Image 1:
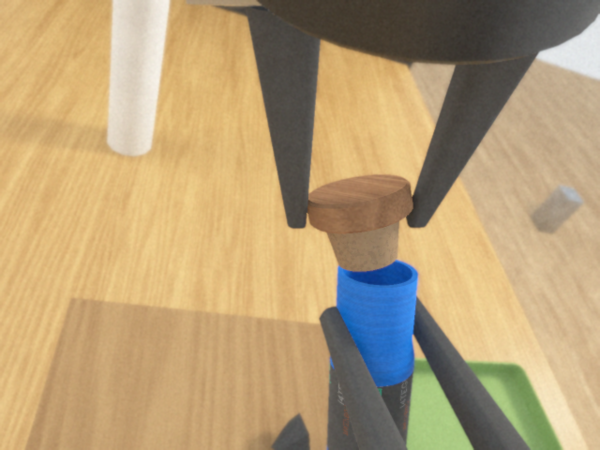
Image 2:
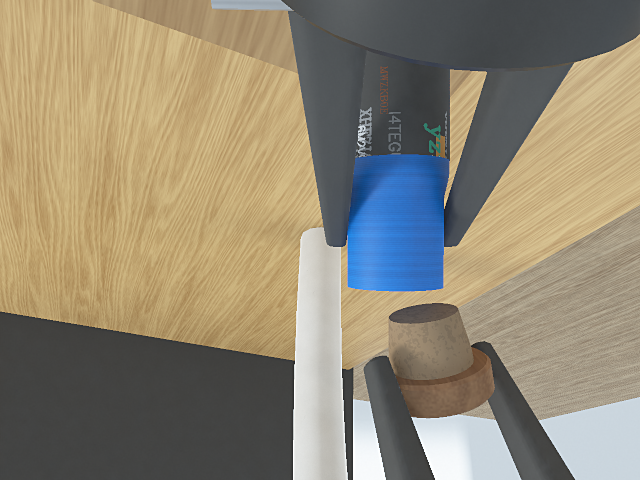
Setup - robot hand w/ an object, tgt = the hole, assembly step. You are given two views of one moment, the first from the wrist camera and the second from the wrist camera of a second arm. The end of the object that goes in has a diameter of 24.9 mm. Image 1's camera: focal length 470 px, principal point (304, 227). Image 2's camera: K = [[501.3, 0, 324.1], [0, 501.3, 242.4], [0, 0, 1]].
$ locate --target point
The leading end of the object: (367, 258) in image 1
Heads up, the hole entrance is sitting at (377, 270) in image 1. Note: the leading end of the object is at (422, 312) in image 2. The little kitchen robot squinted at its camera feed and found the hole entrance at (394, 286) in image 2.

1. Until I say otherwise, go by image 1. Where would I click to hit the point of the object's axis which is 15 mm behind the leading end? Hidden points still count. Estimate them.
(361, 217)
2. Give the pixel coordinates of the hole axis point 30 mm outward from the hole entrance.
(382, 191)
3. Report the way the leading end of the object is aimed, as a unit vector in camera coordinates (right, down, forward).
[0.19, 0.93, 0.32]
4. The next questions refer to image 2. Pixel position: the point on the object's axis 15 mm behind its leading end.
(430, 360)
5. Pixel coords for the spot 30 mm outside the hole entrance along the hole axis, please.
(394, 383)
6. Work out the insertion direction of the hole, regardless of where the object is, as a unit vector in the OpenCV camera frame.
[0.00, -1.00, -0.01]
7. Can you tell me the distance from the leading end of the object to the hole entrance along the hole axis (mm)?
8
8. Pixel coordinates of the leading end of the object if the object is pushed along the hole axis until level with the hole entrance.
(423, 287)
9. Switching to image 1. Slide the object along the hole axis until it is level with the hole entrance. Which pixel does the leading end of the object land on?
(366, 278)
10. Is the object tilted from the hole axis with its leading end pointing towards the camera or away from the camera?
away
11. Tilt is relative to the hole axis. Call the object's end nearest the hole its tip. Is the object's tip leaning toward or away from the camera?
It's leaning away from the camera.
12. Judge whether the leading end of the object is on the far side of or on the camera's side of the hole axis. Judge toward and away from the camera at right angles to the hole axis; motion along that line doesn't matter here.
camera's side
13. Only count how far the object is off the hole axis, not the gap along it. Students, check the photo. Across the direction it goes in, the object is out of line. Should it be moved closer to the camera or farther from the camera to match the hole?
Farther
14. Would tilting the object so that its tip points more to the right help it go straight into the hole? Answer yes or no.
no
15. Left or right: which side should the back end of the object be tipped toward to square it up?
Right
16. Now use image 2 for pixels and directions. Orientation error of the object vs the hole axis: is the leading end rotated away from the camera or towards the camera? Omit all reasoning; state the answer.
towards
